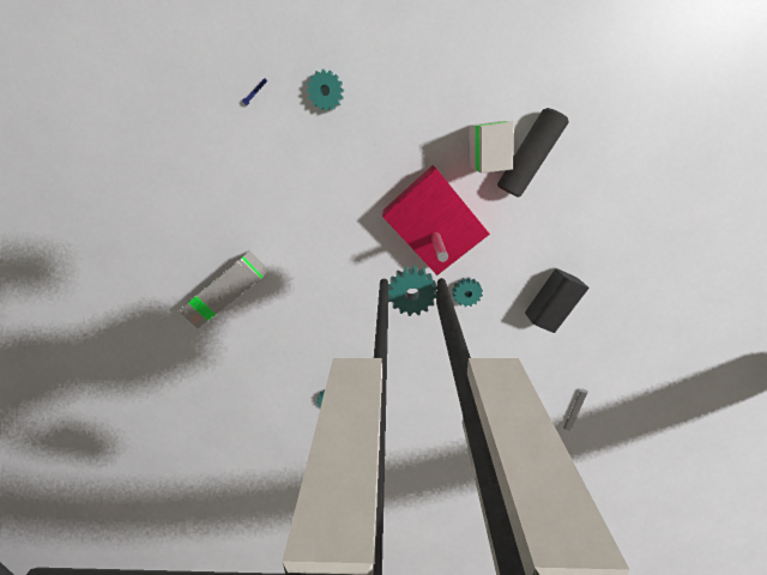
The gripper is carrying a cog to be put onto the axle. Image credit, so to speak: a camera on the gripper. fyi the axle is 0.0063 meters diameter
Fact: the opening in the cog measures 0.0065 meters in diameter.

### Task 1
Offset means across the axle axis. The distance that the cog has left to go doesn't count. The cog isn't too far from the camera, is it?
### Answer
No, it isn't.
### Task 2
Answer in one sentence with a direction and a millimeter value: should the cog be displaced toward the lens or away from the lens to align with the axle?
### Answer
It should be displaced 5.9 mm away from the lens.
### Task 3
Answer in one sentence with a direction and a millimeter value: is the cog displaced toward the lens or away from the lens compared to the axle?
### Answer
It is displaced 5.9 mm toward the lens.
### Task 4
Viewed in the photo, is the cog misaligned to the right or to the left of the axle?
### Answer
Left
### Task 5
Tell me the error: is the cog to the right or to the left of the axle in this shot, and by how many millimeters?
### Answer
To the left, 20.0 millimeters
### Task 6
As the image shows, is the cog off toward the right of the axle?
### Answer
No
